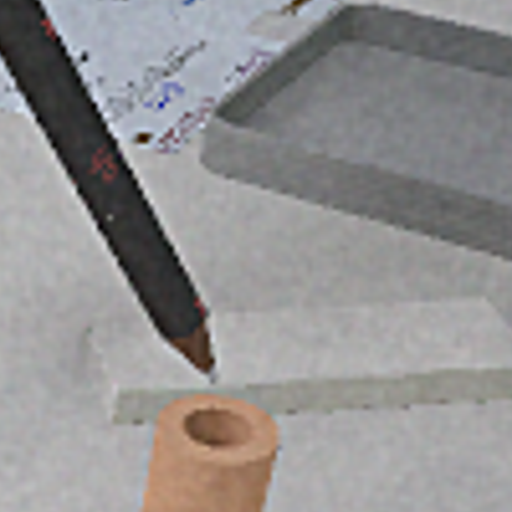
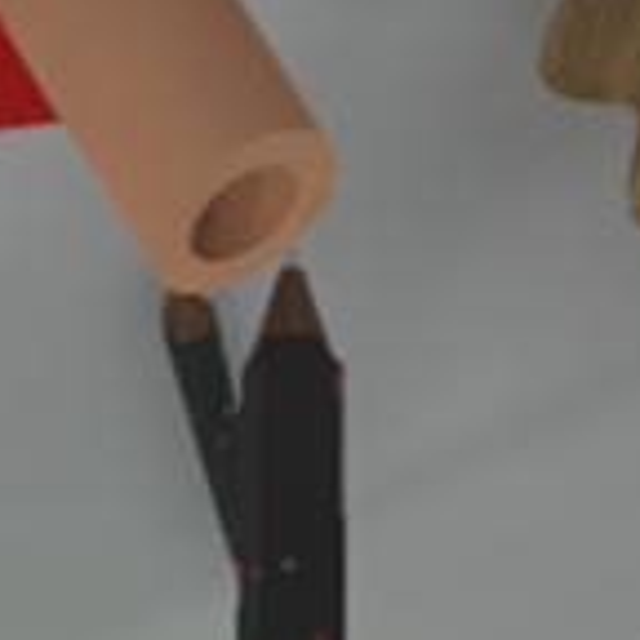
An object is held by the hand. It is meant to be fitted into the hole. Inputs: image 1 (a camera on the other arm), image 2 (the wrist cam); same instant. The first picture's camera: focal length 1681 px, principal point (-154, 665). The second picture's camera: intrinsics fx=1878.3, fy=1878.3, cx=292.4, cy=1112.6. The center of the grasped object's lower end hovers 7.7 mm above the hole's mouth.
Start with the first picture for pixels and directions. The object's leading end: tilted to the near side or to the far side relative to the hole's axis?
far side
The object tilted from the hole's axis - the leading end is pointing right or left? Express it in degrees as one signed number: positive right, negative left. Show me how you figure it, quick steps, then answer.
Leading end at (215, 381)
50 mm back along its center line: (98, 170)
If it were straight, that would be at (267, 109)
The difference has a component of 153.9 px left
At about 6.37 px/mm, that's 153.9 / 6.37 = 24.2 mm
Its back end leans asin(24.2 / 50) = 29° that way, so its leading end points right
So: 29
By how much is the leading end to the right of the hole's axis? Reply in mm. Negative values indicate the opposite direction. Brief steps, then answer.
Leading end at (215, 381), hole at (218, 428)
Gap along the axis ≈ 7.7 mm
Pushed straight in, it lands at (207, 417)
Its miss has a component of 12.1 px left
Scale that way ≈ 5.65 px/mm
Offset = 12.1 / 5.65 = 2.1 mm
So: -2.1
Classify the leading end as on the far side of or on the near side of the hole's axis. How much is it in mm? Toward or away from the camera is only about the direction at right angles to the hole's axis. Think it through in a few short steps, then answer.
The first picture: leading end at (215, 381), hole at (218, 428)
The second picture: leading end at (291, 249), hole at (244, 215)
Let g be the gap along the axis, d the offset away from the first picture's camera, and s the offset to the right in the first picture
s ≈ -2.2 mm
In the first picture it looks 8.0 mm out along the axis: 0.84 g + 0.54 d = 8.0
In the second picture it looks 2.1 mm across the axis (right is positive): 0.96 d + 0.3 s = 2.1
Solving: g = 7.7 mm, d = 2.9 mm
So: far side, 2.9 mm
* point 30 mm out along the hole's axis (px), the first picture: (248, 277)
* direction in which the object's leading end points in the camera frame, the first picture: [0.51, 0.56, 0.65]
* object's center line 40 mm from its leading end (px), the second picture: (291, 569)
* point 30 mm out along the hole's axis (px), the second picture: (390, 452)
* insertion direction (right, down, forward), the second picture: [-0.50, -0.86, 0.12]
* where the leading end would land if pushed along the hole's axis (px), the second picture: (254, 189)
